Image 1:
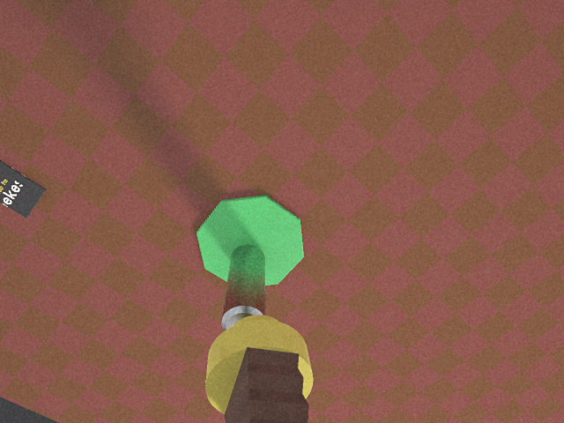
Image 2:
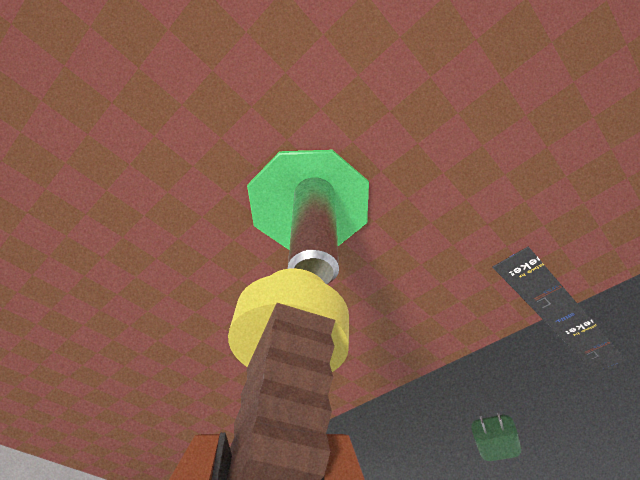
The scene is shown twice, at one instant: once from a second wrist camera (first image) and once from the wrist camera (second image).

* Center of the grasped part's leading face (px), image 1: (256, 336)
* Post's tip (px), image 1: (243, 326)
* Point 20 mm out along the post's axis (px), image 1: (241, 364)
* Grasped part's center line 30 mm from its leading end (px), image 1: (261, 403)
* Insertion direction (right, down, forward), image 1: [-0.05, -0.44, 0.90]
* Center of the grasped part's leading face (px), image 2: (296, 292)
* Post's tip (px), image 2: (313, 273)
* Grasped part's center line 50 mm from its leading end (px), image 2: (276, 428)
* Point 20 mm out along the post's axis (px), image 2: (312, 315)
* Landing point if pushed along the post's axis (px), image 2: (297, 276)
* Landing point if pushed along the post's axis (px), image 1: (257, 322)
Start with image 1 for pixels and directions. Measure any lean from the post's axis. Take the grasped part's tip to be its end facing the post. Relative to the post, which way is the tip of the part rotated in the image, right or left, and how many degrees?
Left, 4 degrees
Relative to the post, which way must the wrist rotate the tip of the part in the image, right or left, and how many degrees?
Right, 4 degrees
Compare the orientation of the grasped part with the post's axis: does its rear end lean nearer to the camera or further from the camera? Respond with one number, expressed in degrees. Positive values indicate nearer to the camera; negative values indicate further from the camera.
-1
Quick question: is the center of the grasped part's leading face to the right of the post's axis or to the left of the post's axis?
Right
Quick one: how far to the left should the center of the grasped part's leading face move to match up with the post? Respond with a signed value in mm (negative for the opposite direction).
5.7
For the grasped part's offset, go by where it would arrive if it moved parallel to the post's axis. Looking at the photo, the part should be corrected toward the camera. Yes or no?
No
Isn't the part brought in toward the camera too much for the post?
Yes
